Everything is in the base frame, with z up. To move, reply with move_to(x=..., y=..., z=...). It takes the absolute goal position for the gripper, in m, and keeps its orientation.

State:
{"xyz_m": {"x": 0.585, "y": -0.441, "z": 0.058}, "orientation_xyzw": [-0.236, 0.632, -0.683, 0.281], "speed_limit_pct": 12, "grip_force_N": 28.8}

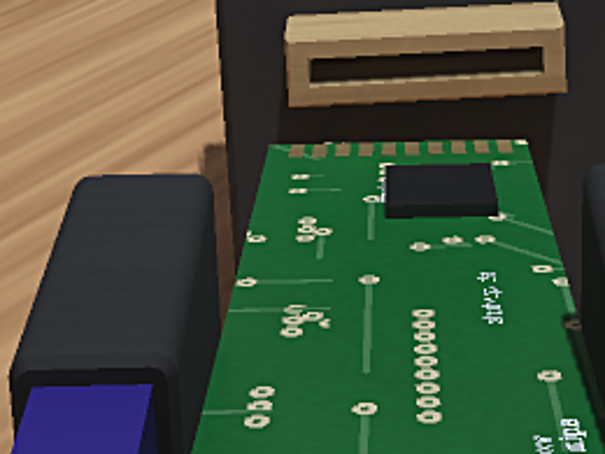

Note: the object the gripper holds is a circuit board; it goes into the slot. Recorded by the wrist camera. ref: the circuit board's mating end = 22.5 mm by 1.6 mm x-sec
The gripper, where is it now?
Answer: {"x": 0.585, "y": -0.441, "z": 0.058}
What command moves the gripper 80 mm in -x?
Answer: move_to(x=0.505, y=-0.441, z=0.058)
